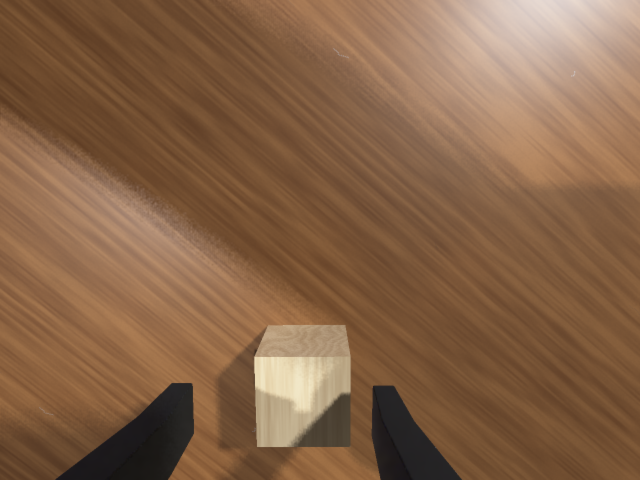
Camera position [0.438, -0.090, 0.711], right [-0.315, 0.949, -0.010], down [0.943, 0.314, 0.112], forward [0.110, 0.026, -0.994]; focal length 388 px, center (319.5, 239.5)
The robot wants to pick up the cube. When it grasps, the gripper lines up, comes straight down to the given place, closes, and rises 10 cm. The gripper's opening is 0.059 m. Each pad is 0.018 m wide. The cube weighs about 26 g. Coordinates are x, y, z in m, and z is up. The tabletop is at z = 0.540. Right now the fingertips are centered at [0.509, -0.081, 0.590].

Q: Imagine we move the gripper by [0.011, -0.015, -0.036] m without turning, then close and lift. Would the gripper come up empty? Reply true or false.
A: true
